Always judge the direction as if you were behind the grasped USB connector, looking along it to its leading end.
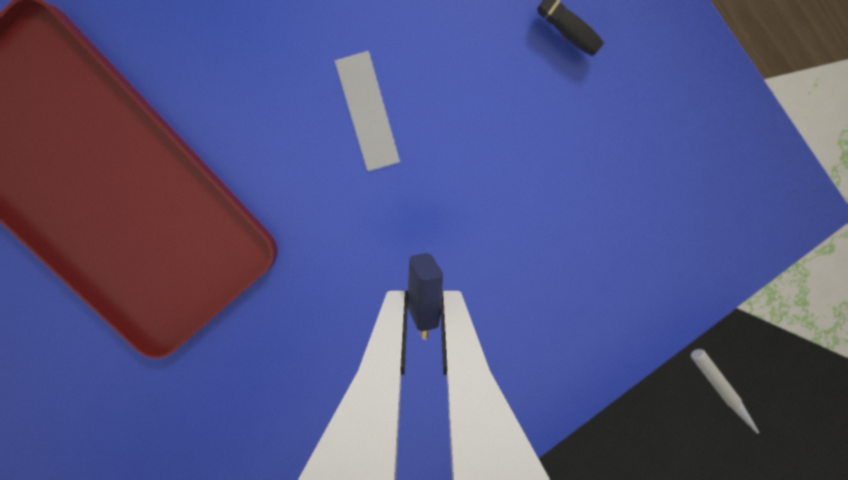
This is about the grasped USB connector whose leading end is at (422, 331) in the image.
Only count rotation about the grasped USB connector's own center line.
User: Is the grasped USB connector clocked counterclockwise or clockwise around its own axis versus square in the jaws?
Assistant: counterclockwise
